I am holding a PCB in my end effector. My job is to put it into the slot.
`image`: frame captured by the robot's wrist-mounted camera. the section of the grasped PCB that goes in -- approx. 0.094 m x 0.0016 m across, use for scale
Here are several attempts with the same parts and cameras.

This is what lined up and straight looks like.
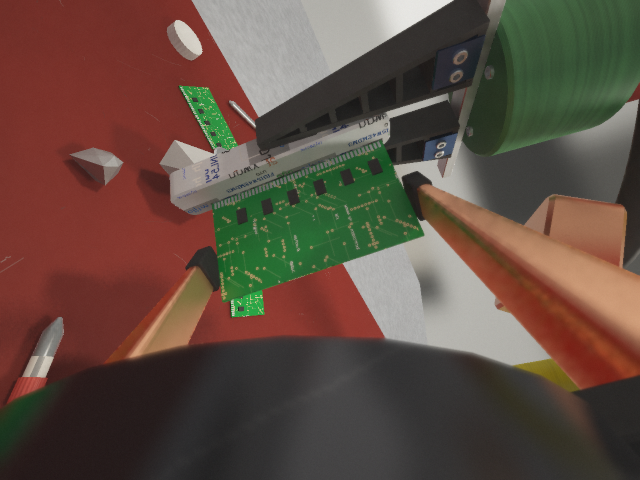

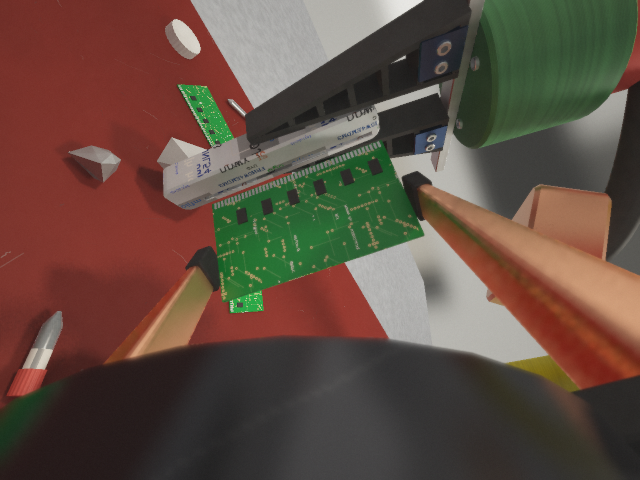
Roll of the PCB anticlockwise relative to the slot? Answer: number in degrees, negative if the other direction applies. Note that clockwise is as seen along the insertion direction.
-0.9
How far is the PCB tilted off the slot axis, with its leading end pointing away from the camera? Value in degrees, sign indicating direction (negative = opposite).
0.0
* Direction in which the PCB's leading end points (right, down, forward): [-0.25, -0.88, 0.41]

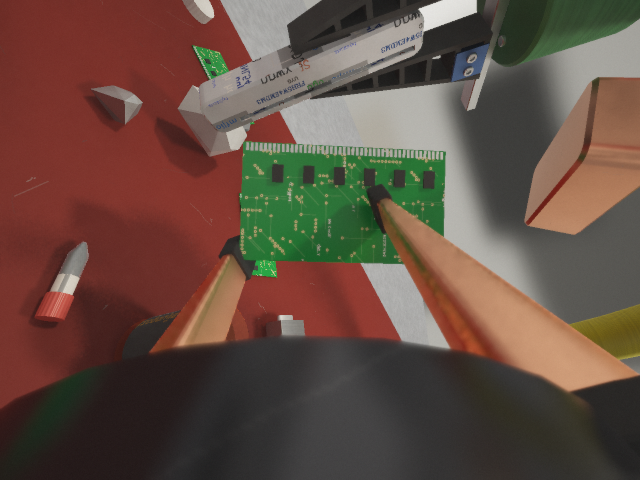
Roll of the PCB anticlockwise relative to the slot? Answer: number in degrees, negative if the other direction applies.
-14.6
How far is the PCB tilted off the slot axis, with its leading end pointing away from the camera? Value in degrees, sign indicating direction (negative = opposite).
-19.2
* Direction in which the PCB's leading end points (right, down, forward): [0.03, -1.00, 0.02]
